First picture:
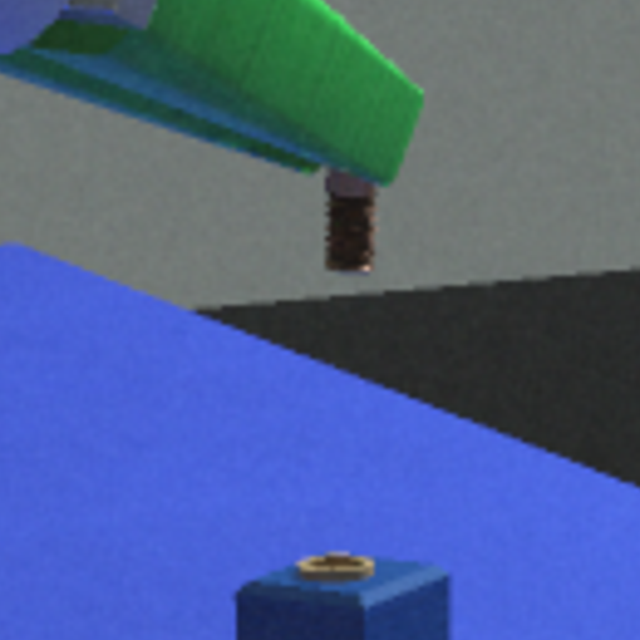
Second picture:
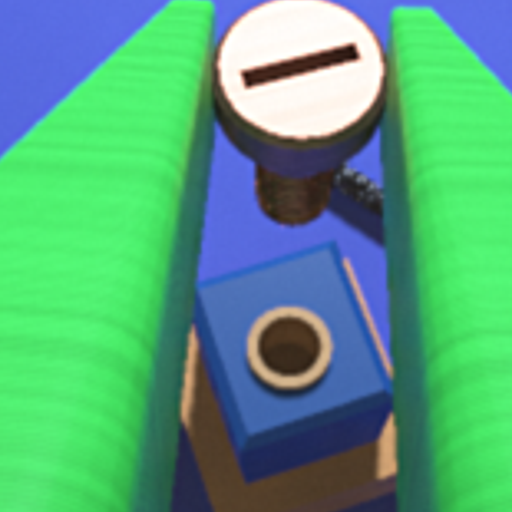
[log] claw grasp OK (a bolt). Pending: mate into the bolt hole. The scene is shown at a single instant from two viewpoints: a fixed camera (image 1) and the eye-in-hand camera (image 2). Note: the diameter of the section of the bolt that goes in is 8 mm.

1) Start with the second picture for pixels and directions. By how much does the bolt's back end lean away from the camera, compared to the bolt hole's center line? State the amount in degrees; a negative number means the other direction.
3
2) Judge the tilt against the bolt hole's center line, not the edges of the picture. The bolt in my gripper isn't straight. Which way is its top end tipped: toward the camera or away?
Away from the camera.
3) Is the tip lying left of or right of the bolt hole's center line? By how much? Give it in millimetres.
1 mm left
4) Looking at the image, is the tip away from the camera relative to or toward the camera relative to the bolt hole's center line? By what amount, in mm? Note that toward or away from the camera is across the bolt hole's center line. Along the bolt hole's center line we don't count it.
4 mm away
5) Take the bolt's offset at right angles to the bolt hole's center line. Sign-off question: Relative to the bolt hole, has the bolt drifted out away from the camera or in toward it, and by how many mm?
Out away from the camera, 4 mm
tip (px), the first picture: (349, 269)
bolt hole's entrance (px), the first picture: (335, 563)
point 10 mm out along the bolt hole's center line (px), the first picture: (334, 499)
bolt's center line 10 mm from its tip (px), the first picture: (351, 203)
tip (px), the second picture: (292, 194)
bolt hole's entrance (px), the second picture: (289, 346)
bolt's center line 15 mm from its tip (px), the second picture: (297, 124)
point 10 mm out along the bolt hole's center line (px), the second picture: (290, 326)
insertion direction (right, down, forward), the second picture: [-0.04, 0.55, 0.83]
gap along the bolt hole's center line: 45 mm
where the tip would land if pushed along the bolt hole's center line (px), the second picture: (287, 318)
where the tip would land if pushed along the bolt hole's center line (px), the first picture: (354, 558)
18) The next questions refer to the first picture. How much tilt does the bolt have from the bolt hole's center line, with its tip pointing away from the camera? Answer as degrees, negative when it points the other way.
-1
